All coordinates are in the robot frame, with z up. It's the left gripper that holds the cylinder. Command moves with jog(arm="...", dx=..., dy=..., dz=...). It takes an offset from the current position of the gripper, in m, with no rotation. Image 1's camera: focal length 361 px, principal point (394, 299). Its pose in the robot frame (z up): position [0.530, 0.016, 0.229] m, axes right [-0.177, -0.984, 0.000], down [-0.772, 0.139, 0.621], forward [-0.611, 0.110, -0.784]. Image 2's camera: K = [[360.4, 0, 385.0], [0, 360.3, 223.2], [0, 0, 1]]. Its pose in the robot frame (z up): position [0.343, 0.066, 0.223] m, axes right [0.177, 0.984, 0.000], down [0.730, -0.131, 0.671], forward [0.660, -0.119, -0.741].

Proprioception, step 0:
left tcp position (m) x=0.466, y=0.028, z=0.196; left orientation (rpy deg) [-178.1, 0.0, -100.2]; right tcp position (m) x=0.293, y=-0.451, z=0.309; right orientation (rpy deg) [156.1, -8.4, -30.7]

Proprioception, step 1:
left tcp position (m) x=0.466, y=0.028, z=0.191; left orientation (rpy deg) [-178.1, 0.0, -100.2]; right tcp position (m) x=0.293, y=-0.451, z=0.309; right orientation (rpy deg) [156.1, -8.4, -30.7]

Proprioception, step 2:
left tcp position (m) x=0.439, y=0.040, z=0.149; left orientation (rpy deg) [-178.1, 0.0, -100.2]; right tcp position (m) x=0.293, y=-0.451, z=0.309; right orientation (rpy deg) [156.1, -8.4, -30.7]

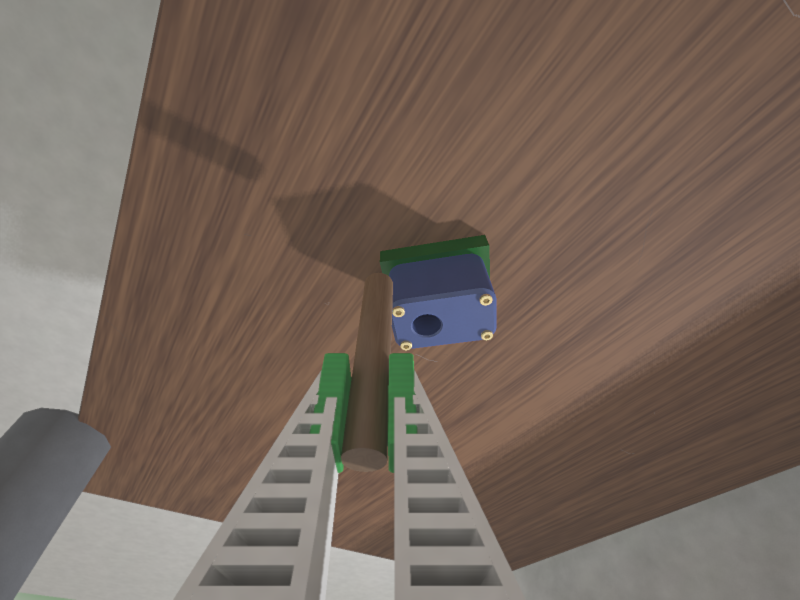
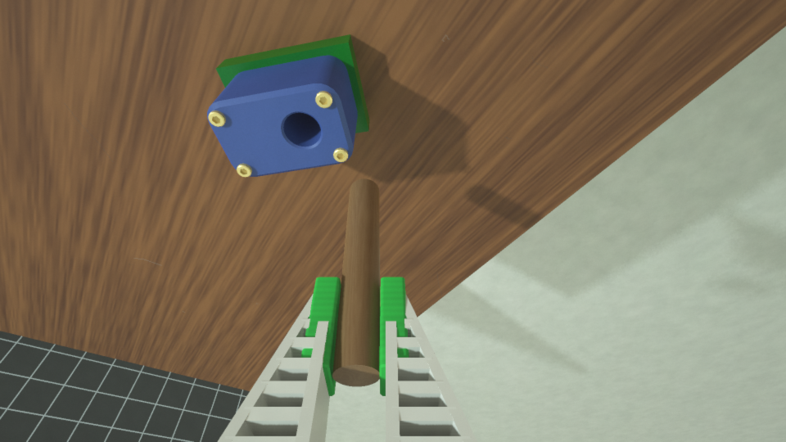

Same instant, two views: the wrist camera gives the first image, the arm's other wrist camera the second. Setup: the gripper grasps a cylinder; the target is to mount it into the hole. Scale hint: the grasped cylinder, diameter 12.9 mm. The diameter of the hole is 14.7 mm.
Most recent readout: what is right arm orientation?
[156.1, -8.4, -30.7]
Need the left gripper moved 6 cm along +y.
jog(arm="left", dx=0.000, dy=0.060, dz=0.000)
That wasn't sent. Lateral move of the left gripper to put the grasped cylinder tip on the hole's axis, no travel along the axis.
jog(arm="left", dx=-0.031, dy=-0.018, dz=0.000)
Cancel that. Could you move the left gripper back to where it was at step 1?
jog(arm="left", dx=0.027, dy=-0.012, dz=0.042)
